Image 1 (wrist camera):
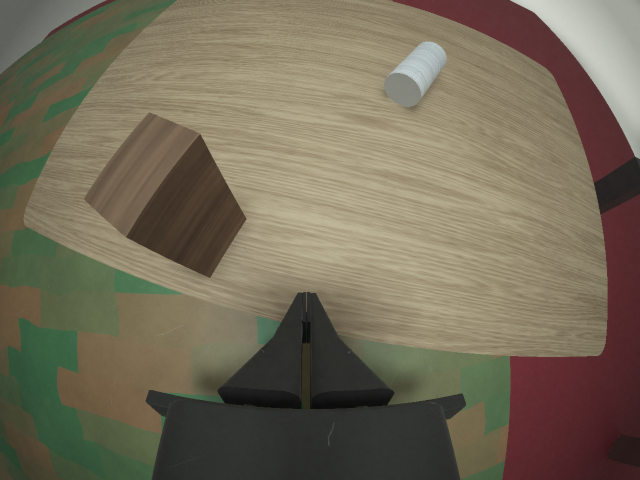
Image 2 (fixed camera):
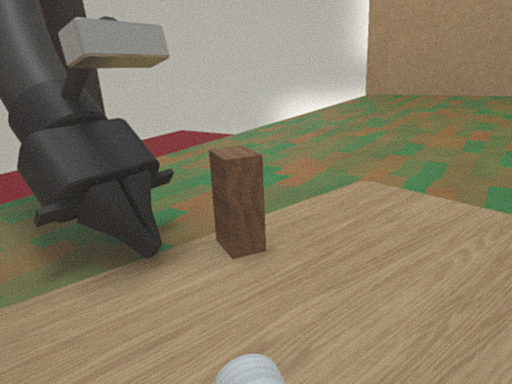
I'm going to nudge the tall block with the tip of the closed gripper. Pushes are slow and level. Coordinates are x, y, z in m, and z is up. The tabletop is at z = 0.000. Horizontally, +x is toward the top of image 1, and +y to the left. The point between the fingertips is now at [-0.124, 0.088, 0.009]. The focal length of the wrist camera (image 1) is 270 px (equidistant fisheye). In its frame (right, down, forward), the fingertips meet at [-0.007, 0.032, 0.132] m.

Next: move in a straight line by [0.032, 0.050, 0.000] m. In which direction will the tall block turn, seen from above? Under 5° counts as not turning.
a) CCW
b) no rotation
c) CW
b
